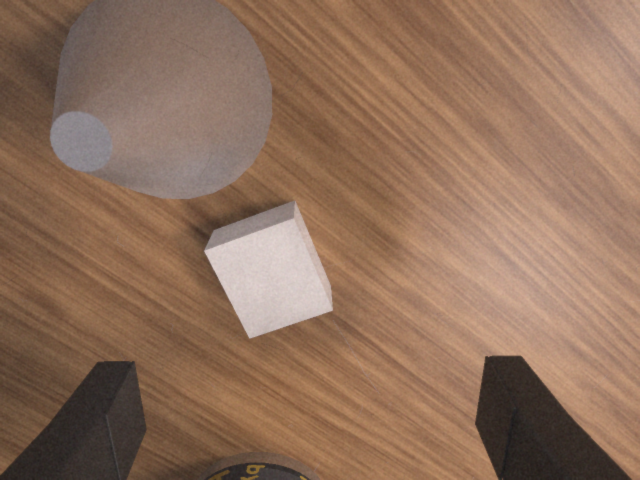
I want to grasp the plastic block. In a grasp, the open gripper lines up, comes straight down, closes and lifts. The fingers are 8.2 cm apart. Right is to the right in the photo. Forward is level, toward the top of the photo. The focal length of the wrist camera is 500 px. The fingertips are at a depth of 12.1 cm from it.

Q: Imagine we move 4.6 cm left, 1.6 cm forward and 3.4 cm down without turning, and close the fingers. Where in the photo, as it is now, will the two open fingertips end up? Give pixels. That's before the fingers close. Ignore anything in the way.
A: (8, 272) and (292, 269)

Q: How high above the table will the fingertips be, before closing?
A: 0.8 cm

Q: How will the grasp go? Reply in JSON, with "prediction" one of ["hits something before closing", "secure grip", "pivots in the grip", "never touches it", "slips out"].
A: {"prediction": "hits something before closing"}

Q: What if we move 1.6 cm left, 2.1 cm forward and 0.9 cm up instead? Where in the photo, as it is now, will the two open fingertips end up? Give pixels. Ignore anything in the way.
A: (37, 343) and (431, 338)

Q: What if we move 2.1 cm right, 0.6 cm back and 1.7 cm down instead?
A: (238, 371) and (531, 366)
